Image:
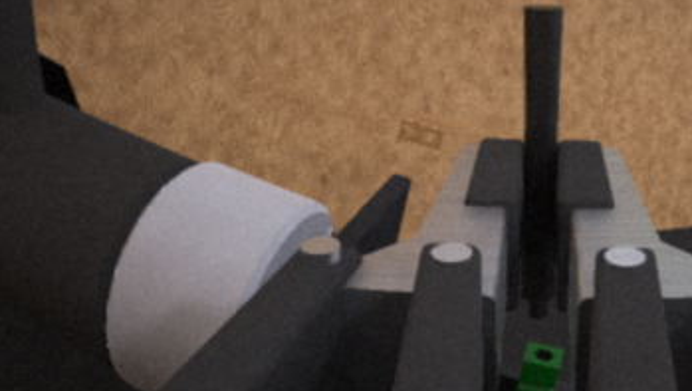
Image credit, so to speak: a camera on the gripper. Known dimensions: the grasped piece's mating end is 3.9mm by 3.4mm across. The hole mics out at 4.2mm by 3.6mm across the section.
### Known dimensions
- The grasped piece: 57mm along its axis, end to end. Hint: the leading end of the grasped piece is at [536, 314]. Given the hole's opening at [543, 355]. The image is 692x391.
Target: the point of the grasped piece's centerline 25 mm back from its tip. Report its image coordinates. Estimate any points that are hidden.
[539, 192]
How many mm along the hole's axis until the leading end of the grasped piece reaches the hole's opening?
10.2 mm
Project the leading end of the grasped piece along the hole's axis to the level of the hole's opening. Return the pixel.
[527, 356]
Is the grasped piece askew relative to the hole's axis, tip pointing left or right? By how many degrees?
9 deg right
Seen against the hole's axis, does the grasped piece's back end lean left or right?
Left
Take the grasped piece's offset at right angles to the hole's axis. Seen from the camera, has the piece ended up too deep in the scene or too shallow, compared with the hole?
Too shallow
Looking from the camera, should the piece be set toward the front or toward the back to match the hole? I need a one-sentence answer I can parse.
It should be set toward the back.
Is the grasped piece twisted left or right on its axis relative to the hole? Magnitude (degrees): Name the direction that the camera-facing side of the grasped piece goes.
Can't tell exactly from this view: somewhere between 36 deg left and 4 deg right. I'd look again from closer, or from another side.
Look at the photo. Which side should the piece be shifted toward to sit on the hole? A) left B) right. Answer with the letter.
B
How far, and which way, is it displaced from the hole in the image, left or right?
3.0 mm left
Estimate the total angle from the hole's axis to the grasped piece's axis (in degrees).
9
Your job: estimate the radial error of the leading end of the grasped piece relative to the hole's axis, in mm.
3.5
